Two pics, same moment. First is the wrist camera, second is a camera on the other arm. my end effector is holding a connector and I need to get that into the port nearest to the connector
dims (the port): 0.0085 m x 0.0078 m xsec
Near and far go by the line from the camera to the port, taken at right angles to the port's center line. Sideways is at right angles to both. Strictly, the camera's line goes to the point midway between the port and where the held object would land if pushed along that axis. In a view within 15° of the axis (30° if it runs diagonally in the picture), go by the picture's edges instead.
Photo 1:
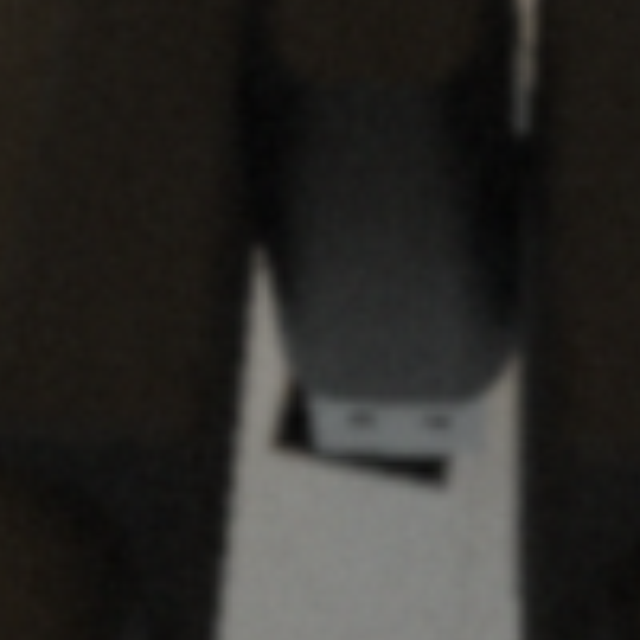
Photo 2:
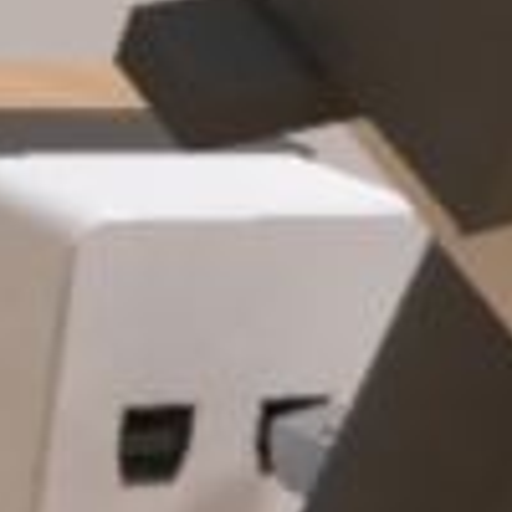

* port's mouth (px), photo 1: [375, 387]
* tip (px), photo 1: [405, 378]
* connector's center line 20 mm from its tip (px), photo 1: [394, 236]
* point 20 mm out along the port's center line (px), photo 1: [376, 253]
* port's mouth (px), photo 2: [290, 435]
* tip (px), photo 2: [302, 445]
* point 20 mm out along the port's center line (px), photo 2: [424, 500]
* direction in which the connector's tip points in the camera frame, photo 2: [-0.58, -0.26, 0.78]
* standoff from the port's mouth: 3.7 mm
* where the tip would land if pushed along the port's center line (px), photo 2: [278, 433]
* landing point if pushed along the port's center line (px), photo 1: [404, 400]

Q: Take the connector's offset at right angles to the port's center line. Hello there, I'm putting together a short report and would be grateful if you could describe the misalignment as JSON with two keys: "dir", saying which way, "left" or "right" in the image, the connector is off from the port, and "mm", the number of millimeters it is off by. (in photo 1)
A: {"dir": "right", "mm": 1.5}

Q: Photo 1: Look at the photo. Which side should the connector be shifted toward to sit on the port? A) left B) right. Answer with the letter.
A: A

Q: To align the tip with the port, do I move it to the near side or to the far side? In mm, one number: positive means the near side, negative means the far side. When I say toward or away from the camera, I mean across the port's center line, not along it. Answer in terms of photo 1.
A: -0.6

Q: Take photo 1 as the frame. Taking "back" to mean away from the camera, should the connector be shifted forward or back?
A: back

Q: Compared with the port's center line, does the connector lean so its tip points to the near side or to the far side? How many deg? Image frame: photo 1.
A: 0 deg

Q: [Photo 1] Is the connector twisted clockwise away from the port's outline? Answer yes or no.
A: No

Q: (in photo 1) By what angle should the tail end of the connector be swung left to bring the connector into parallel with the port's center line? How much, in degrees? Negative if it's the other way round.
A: -2

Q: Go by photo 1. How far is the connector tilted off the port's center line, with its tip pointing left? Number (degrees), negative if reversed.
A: -2
